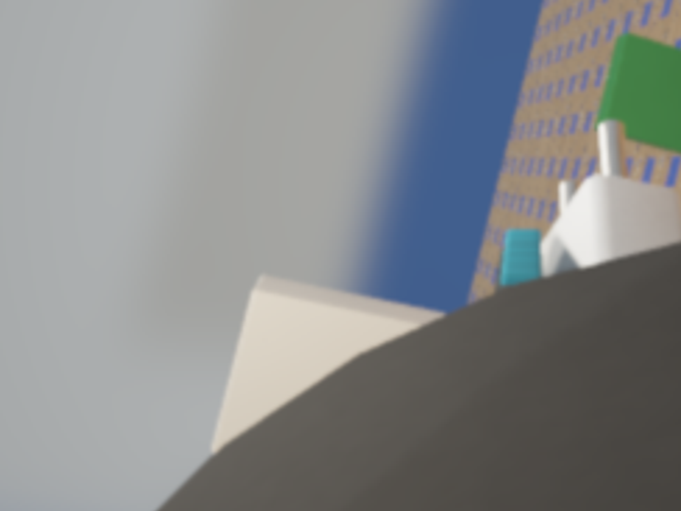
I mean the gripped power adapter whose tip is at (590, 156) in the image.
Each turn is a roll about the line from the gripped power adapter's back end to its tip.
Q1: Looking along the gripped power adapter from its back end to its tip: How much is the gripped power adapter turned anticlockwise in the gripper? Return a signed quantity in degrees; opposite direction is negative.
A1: -20
